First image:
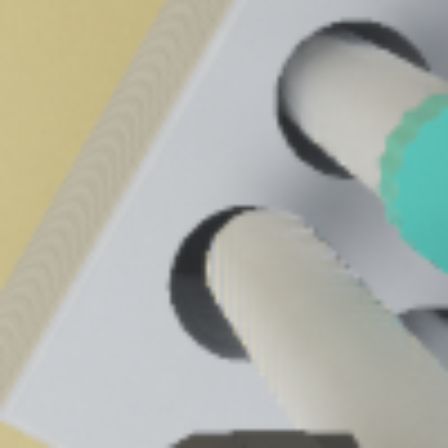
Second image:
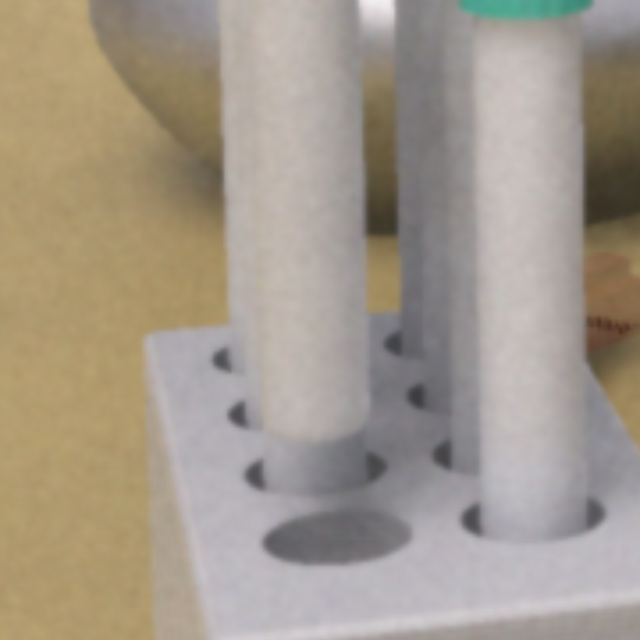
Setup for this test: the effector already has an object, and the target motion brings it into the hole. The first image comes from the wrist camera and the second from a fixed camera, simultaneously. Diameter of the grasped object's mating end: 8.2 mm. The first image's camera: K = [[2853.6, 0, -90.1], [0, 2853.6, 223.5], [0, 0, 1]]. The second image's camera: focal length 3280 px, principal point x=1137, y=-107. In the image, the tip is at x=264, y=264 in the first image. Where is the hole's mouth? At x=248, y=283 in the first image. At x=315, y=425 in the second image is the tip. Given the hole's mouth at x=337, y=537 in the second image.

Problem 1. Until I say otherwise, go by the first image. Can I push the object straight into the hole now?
Not yet. Shift the object 0.27 cm toward the bottom of the picture. Then slide it straight in.
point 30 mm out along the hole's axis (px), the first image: x=305, y=365
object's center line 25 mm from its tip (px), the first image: x=315, y=331
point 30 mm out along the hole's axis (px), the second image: x=328, y=163
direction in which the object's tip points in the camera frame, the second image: [-0.02, 0.98, 0.18]
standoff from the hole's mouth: 0.84 cm
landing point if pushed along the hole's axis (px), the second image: x=318, y=528
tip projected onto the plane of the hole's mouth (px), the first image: x=250, y=246
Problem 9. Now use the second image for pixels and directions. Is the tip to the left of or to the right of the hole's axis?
left
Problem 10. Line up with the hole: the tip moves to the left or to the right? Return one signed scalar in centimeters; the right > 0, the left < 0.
0.15
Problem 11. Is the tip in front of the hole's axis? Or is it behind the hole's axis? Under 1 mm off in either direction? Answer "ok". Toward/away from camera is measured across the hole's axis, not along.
behind
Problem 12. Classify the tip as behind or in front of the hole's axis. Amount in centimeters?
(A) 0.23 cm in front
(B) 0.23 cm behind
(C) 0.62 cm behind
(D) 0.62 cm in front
B
